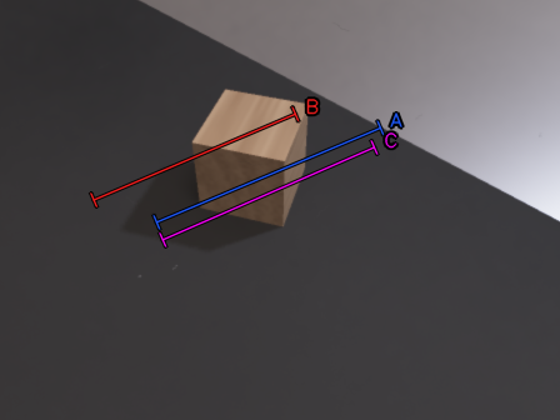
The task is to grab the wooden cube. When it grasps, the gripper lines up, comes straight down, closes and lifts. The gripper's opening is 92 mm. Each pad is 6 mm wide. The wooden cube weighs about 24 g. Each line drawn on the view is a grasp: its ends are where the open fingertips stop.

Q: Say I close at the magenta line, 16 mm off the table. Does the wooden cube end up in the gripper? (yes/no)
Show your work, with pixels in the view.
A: Open fingertips: (162, 239) and (374, 147)
Way in: clear.
The fingers overlap it by 18 mm from their tips.
They meet a corner or a slope.
That's too steep for friction to hold.
Answer: no
